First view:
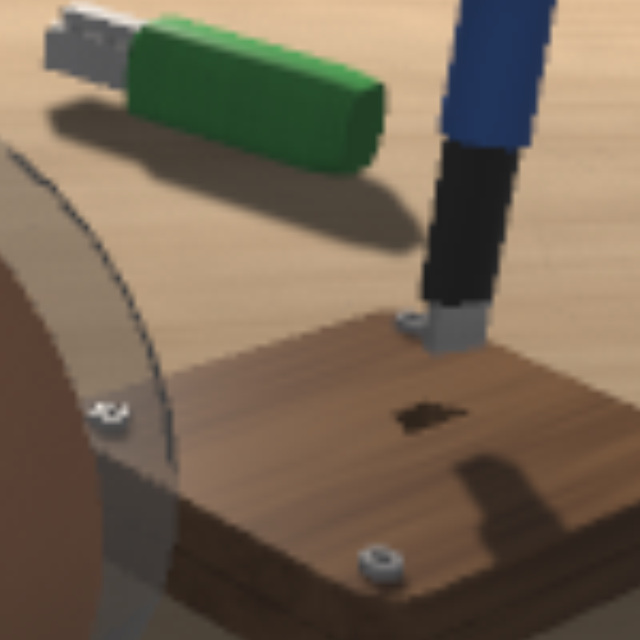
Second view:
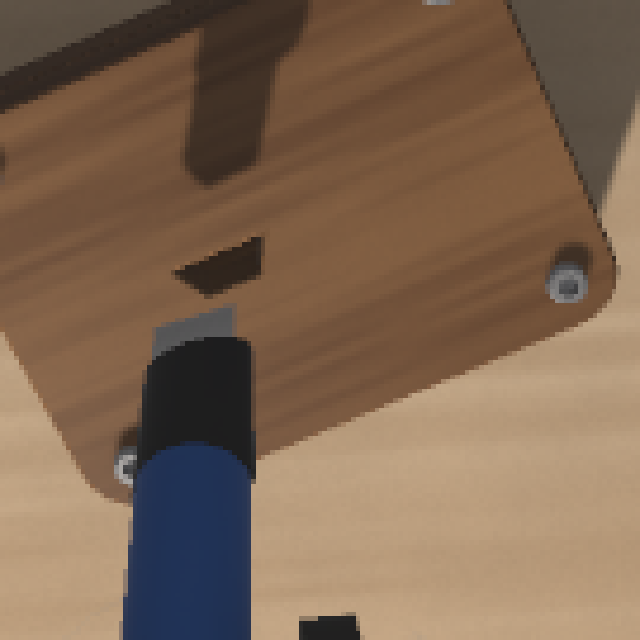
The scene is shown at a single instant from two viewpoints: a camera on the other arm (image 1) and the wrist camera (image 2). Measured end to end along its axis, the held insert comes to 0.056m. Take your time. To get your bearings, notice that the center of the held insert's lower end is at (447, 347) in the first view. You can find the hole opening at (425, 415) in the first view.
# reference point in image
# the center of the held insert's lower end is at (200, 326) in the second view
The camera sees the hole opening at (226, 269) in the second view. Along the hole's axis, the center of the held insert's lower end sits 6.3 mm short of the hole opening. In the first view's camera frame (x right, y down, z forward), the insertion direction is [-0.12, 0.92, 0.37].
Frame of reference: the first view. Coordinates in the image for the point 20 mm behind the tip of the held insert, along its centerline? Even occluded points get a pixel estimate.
(480, 157)
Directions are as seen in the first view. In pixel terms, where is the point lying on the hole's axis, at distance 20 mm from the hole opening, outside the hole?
(458, 231)
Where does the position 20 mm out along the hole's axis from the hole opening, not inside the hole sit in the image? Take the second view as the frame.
(234, 383)
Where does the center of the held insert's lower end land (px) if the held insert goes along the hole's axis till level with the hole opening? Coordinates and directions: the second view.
(199, 293)
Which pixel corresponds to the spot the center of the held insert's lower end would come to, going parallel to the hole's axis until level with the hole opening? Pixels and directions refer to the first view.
(437, 403)
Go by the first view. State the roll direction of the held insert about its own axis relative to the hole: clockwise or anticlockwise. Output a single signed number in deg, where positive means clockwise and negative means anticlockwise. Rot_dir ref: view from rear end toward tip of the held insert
5
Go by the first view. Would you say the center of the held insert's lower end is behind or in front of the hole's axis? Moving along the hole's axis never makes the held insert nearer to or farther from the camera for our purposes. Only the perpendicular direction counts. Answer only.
Behind
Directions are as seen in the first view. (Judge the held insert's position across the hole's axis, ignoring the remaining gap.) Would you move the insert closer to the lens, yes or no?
Yes
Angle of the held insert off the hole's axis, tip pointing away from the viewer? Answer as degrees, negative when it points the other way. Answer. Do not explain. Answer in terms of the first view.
-6
